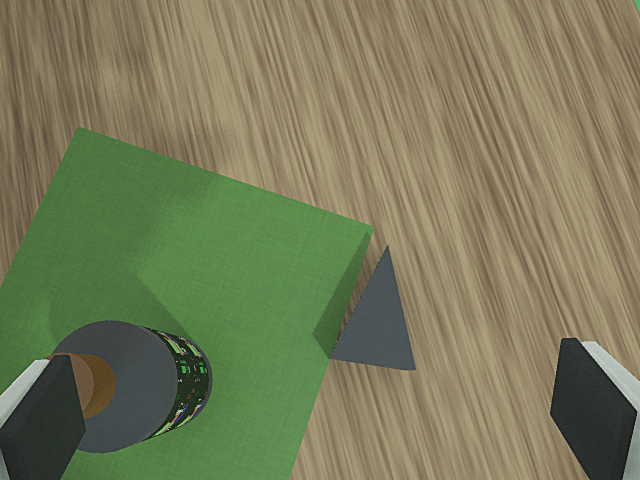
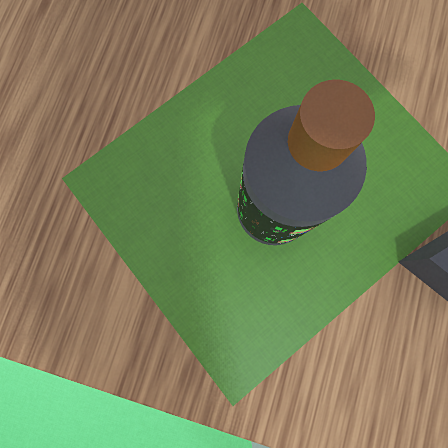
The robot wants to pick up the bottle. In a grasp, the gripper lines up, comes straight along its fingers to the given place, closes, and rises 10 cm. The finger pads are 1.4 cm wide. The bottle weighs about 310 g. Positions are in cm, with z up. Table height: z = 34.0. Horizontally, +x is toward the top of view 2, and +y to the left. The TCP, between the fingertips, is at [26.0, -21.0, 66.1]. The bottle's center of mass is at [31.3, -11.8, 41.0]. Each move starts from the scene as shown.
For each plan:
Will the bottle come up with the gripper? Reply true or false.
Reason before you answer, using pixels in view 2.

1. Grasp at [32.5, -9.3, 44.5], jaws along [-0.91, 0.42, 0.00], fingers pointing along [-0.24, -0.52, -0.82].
Open fingertips: [228, 206] and [280, 96]
Their height above the table: 10.5 cm
Way in: clear.
The fingers overlap it by 1.5 cm from their tips.
They meet a corner or a slope.
That's too steep for friction to hold.
Answer: false

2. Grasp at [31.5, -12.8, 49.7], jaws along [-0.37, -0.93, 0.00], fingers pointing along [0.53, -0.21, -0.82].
Open fingertips: [267, 95] and [435, 156]
Their height above the table: 15.7 cm
Way in: clear.
The fingers overlap it by 2.1 cm from their tips.
Width at the pads: 2.8 cm
Once gripped, the pads press on it head-on.
Weight: about 310 g
Center of mass: [288, 187]
The pads can hold that.
Answer: true

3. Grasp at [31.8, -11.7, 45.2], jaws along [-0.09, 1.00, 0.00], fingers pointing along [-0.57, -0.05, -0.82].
Open fingertips: [235, 162] and [367, 151]
Their height above the table: 11.2 cm
Way in: clear.
The fingers overlap it by 2.9 cm from their tips.
Width at the pads: 6.3 cm
Once gripped, the pads press on it head-on.
Weight: about 310 g
Center of mass: [288, 187]
The pads can hold that.
Answer: true

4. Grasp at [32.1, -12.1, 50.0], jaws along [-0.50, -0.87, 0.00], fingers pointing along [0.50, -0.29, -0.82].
Open fingertips: [257, 67] and [416, 149]
Their height above the table: 16.0 cm
Way in: clear.
The fingers overlap it by 1.8 cm from their tips.
Width at the pads: 2.7 cm
Once gripped, the pads press on it head-on.
Weight: about 310 g
Center of mass: [288, 187]
The pads can hold that.
Answer: true

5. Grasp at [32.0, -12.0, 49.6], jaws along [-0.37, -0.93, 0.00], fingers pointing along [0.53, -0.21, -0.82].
Open fingertips: [249, 85] and [415, 144]
Their height above the table: 15.6 cm
Way in: clear.
The fingers overlap it by 2.2 cm from their tips.
Width at the pads: 2.7 cm
Once gripped, the pads press on it head-on.
Weight: about 310 g
Center of mass: [288, 187]
The pads can hold that.
Answer: true

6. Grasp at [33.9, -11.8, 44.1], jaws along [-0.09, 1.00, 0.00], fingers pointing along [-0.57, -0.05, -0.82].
Open fingertips: [234, 135] and [357, 124]
Their height above the table: 10.1 cm
Way in: clear.
The fingers overlap it by 1.9 cm from their tips.
They meet a corner or a slope.
That's too steep for friction to hold.
Answer: false

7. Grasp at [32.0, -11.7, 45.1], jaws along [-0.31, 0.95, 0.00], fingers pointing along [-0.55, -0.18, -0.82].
Open fingertips: [237, 173] and [361, 134]
Their height above the table: 11.1 cm
Way in: clear.
The fingers overlap it by 2.8 cm from their tips.
Width at the pads: 6.3 cm
Once gripped, the pads press on it head-on.
Weight: about 310 g
Center of mass: [288, 187]
The pads can hold that.
Answer: true

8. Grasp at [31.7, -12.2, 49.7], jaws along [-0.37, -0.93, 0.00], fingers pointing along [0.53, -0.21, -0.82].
Open fingertips: [255, 90] and [422, 150]
Their height above the table: 15.7 cm
Way in: clear.
The fingers overlap it by 2.1 cm from their tips.
Width at the pads: 2.7 cm
Once gripped, the pads press on it head-on.
Weight: about 310 g
Center of mass: [288, 187]
The pads can hold that.
Answer: true
